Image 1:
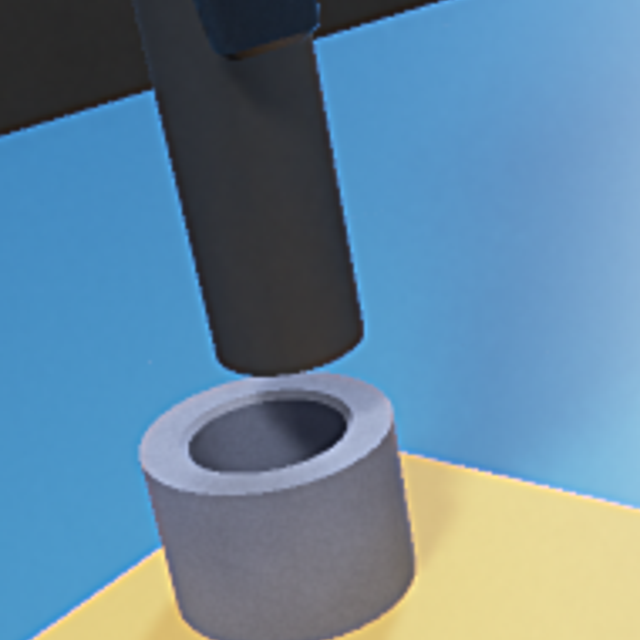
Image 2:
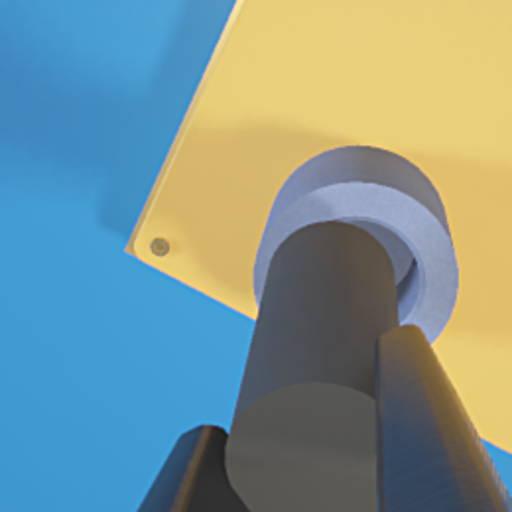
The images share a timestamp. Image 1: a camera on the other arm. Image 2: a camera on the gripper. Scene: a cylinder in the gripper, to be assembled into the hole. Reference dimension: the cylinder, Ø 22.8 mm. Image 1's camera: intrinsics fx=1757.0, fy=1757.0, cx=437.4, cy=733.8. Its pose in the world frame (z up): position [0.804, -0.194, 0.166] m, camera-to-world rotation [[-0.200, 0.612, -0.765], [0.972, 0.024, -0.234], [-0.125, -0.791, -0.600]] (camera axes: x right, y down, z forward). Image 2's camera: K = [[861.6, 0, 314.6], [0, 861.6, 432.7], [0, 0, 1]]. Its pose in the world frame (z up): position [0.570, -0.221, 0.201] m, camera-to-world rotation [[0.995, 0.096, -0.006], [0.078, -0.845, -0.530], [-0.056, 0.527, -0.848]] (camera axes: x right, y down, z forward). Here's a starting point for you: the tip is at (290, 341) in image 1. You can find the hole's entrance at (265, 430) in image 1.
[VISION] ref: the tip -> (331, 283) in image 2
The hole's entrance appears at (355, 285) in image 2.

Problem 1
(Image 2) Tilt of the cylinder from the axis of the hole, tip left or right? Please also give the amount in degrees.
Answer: left, 0.7°

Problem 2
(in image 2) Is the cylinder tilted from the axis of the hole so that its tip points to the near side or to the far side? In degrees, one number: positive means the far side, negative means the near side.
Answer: -0.7

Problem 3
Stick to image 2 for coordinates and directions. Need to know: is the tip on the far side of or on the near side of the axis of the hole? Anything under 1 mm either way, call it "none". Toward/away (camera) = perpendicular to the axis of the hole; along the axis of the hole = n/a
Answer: near side

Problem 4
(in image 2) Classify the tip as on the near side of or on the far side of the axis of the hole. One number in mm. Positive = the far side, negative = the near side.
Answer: -5.0
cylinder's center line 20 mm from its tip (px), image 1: (263, 214)
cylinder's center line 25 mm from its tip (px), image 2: (326, 347)
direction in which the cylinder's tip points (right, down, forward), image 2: [0.04, -0.54, 0.84]
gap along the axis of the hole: 12.3 mm
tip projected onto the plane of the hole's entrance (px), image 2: (333, 258)
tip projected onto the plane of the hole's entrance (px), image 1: (304, 415)

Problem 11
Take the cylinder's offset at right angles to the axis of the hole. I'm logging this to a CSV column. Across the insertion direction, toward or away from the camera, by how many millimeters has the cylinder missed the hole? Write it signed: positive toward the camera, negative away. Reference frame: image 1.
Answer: -2.6

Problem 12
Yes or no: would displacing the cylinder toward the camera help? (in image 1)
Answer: Yes

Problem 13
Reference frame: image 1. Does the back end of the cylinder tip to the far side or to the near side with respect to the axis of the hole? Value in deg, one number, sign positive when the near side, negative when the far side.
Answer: 0.4
